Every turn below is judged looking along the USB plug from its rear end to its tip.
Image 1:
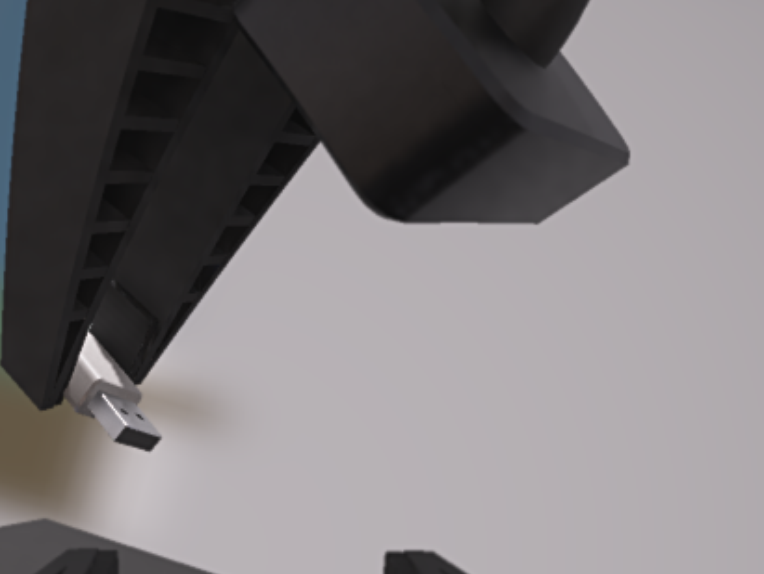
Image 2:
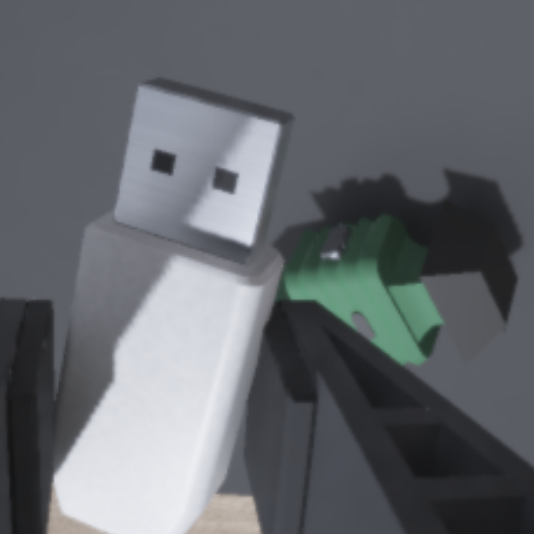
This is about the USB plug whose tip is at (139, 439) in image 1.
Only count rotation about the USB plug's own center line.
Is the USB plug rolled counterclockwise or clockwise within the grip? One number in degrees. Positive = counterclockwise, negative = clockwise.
24
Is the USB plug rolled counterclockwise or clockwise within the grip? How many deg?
Counterclockwise, 24°
